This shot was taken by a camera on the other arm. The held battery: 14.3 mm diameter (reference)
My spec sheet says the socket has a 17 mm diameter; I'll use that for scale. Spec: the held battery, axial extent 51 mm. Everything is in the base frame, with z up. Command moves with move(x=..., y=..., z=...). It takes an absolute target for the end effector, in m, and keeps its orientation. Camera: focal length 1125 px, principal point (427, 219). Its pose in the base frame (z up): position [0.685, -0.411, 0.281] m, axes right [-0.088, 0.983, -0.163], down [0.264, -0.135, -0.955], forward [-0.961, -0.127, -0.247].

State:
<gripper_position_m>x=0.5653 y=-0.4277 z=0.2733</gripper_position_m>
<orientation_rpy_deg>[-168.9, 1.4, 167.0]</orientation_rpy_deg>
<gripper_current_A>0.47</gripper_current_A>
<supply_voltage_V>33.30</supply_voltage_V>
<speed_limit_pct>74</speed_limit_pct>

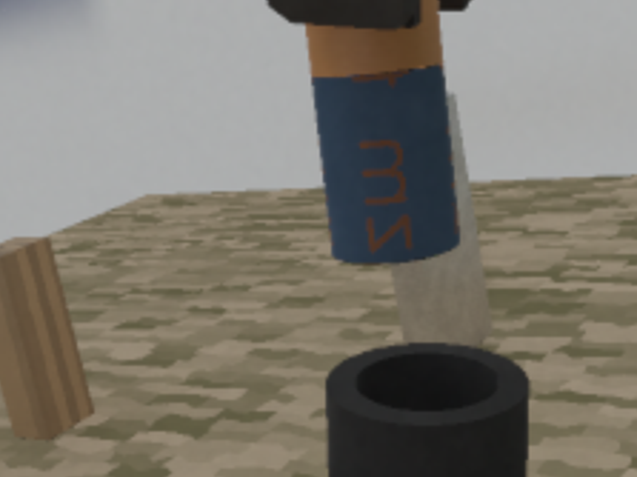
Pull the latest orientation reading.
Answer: [-168.9, 1.4, 167.0]

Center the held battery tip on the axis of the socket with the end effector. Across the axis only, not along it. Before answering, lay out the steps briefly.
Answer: Now at x=0.5653 y=-0.4277 z=0.2733
Move by x=-0.0032 y=0.0031 z=-0.0005
x: 0.5653 - 0.0032 = 0.5621
y: -0.4277 + 0.0031 = -0.4246
z: 0.2733 - 0.0005 = 0.2728
Answer: move(x=0.5621, y=-0.4246, z=0.2728)
